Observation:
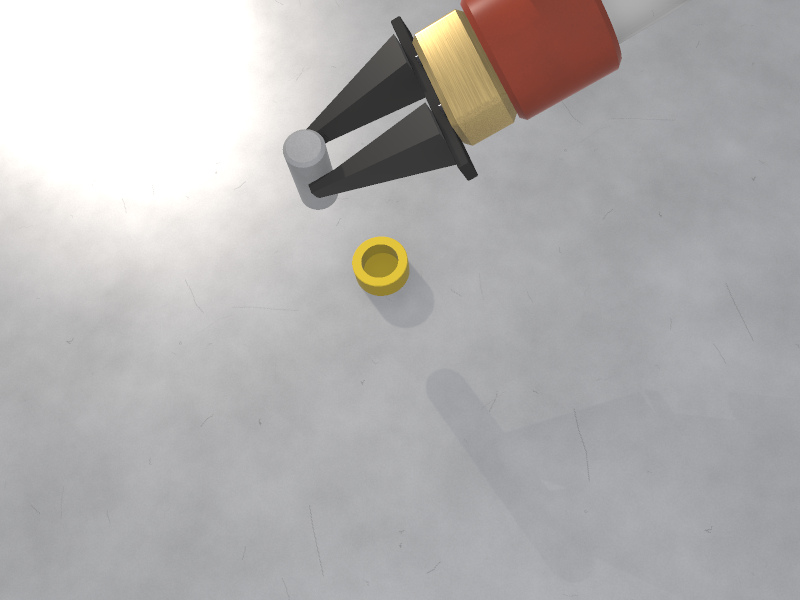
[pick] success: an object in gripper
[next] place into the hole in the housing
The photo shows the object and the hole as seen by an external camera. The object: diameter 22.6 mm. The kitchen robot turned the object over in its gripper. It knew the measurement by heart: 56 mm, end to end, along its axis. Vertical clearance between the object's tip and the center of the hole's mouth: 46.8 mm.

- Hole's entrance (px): (379, 260)
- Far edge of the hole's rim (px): (374, 245)
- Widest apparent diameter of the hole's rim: 37 px
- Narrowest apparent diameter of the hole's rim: 33 px
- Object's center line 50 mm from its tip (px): (305, 151)
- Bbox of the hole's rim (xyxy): [361, 244, 398, 277]
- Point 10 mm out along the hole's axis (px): (377, 253)
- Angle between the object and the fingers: 71°
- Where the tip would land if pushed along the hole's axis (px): (333, 232)
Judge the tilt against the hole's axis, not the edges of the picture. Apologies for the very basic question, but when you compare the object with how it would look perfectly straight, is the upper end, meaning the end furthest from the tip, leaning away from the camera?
No
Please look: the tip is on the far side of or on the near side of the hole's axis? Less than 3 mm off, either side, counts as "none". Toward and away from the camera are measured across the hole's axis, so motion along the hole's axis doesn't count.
Far side
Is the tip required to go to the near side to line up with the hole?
Yes
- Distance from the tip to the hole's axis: 37.2 mm
